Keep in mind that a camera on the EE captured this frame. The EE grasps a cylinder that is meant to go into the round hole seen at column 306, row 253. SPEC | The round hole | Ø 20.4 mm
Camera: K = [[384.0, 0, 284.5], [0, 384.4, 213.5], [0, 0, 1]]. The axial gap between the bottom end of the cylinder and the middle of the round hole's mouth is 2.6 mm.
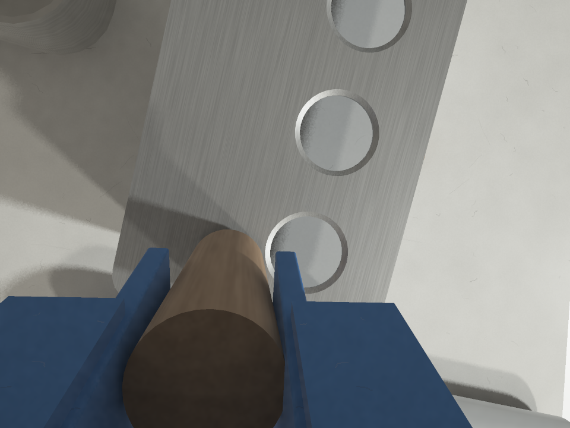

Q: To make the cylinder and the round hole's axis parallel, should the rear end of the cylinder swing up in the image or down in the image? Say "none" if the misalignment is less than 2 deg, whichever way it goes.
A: none
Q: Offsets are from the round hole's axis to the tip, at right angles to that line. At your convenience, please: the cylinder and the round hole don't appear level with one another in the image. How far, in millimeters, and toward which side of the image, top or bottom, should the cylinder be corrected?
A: Toward the top, 2.3 mm
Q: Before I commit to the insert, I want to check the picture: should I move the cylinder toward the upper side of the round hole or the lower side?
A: Move it toward the upper side in the picture.
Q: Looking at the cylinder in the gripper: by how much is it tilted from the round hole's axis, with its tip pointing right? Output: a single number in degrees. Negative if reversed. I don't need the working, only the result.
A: -1.4
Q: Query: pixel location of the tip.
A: (227, 265)
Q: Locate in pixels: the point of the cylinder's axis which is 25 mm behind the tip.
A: (222, 295)
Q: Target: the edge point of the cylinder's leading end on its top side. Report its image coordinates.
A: (226, 229)
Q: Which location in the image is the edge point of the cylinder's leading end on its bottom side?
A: (228, 299)
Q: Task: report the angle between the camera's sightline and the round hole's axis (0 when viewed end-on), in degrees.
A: 13.7 deg
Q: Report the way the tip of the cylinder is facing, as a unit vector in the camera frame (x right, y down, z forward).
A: [-0.11, -0.12, 0.99]
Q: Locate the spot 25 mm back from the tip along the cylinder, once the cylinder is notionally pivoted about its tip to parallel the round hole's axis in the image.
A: (219, 292)
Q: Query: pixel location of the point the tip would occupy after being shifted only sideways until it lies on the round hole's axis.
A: (308, 255)
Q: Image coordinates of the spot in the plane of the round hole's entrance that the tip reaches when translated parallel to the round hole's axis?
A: (228, 262)
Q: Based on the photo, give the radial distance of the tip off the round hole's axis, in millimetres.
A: 21.8 mm
